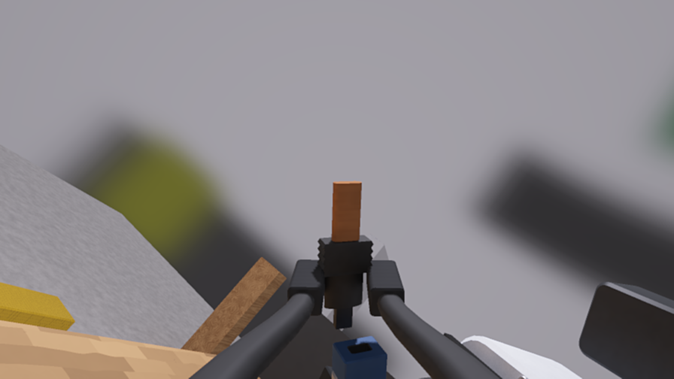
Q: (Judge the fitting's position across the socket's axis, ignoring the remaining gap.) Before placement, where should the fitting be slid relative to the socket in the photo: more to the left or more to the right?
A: It should be slid more to the right.

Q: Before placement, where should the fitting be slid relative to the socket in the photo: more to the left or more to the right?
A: It should be slid more to the right.

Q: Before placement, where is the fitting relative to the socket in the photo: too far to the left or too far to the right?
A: It's too far to the left.

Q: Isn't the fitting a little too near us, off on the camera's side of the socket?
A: No

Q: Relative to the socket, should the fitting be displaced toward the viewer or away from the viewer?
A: Toward the viewer

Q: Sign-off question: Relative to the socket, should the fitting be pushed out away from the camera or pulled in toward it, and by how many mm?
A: In toward the camera, 9.9 mm

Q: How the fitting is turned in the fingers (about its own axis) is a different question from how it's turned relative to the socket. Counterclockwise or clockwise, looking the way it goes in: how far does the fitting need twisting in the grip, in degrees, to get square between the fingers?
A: clockwise, 20 degrees

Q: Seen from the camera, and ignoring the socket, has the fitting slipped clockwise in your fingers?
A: No

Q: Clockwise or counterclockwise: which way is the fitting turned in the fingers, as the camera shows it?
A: counterclockwise
